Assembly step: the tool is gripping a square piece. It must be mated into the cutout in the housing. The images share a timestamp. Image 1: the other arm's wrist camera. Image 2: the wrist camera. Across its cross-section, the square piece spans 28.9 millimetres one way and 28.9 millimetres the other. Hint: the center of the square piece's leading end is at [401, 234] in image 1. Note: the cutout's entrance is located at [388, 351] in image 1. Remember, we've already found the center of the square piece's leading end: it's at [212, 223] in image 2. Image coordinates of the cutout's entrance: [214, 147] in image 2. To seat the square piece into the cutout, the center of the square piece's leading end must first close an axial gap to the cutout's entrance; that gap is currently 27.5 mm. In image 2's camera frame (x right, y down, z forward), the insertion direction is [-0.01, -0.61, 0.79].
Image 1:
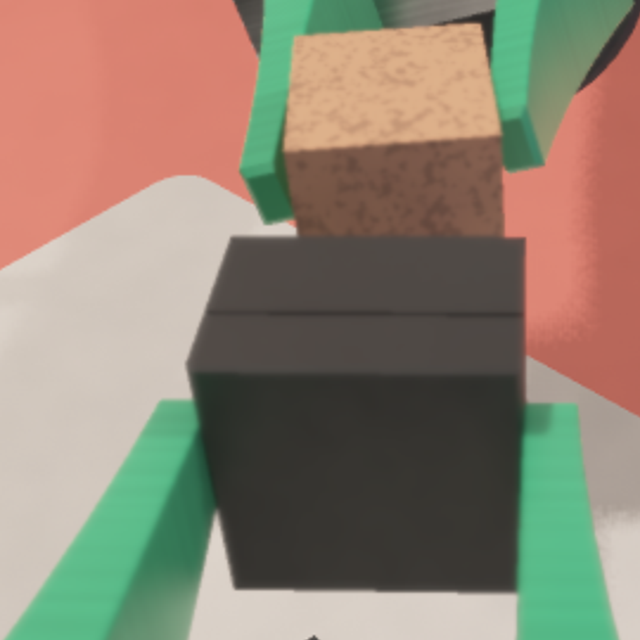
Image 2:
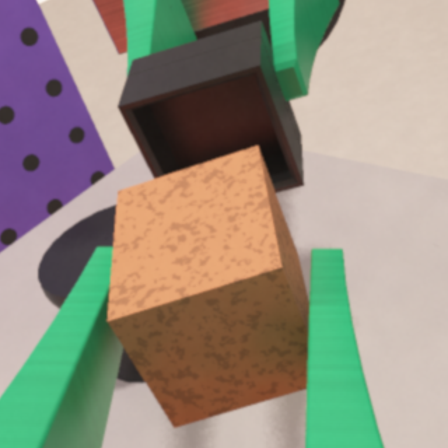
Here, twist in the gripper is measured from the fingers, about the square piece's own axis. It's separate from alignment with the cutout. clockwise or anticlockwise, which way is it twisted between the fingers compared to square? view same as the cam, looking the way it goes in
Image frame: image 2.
anticlockwise

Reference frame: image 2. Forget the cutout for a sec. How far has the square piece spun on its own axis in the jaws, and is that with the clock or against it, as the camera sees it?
14.7 degrees against the clock

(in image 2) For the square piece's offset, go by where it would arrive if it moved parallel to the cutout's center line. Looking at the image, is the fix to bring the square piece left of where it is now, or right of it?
The fix is to bring it left.

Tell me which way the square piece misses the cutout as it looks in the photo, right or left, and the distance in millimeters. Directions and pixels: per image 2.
Right, 1.3 millimeters

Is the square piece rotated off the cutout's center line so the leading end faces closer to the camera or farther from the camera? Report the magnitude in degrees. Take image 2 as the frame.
2.4° farther

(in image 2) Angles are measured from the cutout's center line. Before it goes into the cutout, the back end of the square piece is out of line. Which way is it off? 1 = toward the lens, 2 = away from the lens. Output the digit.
1

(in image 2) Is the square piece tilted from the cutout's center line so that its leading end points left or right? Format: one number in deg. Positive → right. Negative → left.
-6.6

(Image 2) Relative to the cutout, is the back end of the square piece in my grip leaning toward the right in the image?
Yes
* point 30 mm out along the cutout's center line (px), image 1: [409, 218]
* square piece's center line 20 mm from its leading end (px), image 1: [398, 163]
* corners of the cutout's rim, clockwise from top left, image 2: [130, 112], [253, 76], [292, 180], [179, 210]
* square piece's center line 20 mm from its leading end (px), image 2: [218, 288]
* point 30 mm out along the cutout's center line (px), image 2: [205, 228]
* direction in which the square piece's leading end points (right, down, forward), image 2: [-0.13, -0.58, 0.80]
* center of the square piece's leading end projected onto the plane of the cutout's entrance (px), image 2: [219, 150]
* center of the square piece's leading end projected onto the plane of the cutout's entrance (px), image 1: [381, 358]

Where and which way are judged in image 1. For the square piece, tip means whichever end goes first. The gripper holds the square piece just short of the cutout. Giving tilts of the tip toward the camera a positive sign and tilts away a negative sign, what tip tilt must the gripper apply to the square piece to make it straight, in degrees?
-2.1°

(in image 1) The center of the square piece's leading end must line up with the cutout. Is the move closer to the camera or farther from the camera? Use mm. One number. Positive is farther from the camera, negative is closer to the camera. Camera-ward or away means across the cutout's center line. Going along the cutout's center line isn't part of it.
-1.3

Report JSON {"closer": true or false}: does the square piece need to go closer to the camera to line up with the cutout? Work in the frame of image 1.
{"closer": true}
